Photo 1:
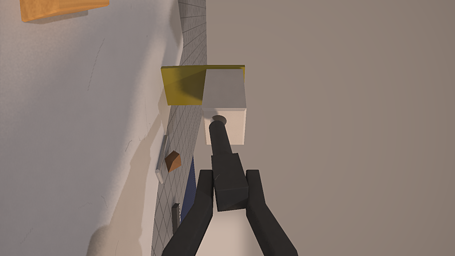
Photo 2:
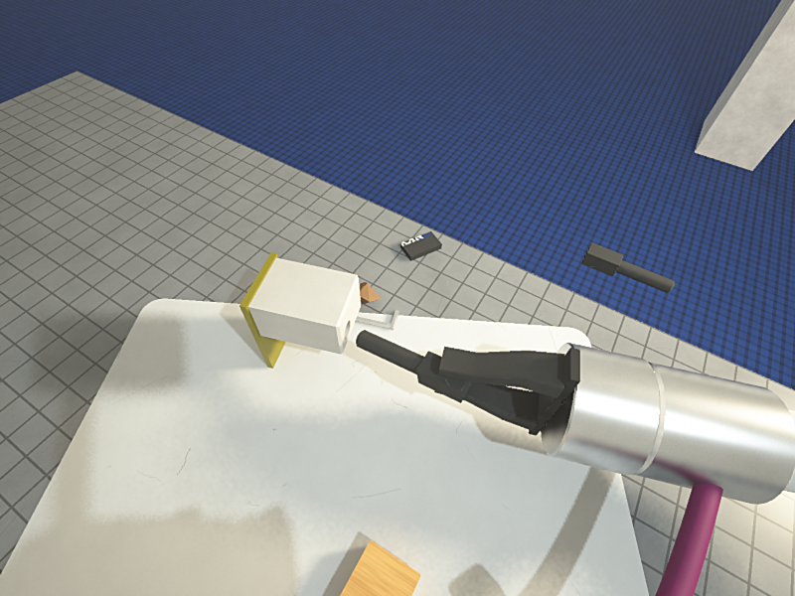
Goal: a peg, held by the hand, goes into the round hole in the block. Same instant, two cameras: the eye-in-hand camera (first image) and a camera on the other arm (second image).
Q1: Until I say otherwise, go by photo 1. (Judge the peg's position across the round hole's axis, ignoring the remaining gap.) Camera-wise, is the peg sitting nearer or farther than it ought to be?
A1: nearer
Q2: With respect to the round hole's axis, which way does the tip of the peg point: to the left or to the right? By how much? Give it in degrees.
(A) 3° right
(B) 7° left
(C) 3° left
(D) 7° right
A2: B
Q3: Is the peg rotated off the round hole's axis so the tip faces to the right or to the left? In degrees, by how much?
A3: 7° left
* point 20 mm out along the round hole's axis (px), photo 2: (373, 335)
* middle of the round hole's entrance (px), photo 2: (347, 329)
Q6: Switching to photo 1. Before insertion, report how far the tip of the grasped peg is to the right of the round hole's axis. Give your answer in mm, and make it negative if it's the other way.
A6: -1
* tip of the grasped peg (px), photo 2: (359, 337)
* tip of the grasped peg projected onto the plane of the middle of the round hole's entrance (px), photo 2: (345, 334)
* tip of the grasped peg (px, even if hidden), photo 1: (216, 126)
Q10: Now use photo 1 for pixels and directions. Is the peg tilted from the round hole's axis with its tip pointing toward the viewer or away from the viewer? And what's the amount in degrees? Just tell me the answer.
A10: 17° away
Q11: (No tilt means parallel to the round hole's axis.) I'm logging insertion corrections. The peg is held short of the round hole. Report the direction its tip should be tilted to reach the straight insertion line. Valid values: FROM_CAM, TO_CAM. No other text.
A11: TO_CAM
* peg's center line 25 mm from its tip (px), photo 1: (220, 142)
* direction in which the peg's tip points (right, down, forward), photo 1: [-0.14, -0.47, 0.87]
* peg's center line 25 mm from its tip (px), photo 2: (389, 351)
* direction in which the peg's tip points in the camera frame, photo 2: [-0.86, -0.33, 0.39]
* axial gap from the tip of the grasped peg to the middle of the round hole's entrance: 10 mm
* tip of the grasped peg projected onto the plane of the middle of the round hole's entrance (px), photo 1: (217, 118)
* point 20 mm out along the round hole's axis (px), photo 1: (217, 138)
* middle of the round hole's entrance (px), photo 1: (218, 121)
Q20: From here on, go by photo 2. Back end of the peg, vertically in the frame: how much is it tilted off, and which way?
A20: 10°, down
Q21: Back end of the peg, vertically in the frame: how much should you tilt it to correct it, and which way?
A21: 10°, up
